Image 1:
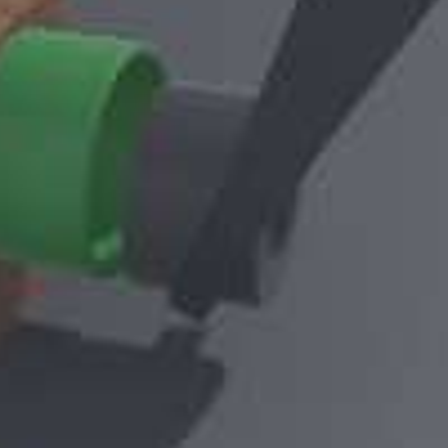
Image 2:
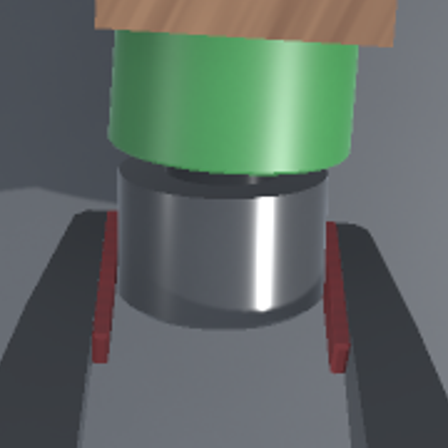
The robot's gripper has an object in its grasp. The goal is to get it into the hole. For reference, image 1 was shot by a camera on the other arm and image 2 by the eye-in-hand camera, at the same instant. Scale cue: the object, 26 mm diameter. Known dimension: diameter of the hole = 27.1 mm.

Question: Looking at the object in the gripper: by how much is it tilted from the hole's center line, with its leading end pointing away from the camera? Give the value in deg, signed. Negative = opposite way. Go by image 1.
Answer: -3

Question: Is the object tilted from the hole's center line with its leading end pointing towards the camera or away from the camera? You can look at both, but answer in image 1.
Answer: Towards

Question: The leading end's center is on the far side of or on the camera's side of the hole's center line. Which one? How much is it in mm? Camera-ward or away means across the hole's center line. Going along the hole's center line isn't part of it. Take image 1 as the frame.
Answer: Far side, 0.8 mm

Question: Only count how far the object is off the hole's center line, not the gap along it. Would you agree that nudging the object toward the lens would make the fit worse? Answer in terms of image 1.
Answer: No

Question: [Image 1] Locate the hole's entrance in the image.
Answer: [130, 162]

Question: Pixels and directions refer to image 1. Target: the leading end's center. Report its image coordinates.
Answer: [156, 184]

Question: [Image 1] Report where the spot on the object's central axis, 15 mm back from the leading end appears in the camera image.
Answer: [276, 204]

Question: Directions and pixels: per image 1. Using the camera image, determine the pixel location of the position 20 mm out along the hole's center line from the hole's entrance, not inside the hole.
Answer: [287, 188]

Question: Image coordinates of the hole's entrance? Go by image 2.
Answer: [229, 144]

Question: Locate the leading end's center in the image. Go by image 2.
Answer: [223, 168]

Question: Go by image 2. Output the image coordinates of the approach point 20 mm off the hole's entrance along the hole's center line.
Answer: [217, 302]

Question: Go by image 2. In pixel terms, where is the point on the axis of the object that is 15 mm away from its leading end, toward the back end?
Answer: [221, 284]

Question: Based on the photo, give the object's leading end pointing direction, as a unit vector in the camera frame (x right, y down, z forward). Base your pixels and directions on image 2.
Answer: [0.03, -0.99, -0.13]

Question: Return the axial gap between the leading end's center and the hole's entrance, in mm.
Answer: 3.6 mm

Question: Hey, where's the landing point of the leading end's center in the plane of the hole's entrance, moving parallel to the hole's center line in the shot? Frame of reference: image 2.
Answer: [225, 140]

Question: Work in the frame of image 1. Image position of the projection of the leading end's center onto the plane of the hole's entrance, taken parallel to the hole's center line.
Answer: [129, 179]

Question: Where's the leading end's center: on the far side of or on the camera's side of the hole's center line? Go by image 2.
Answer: Far side

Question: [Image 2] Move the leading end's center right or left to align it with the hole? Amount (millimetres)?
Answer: Right, 0.5 mm
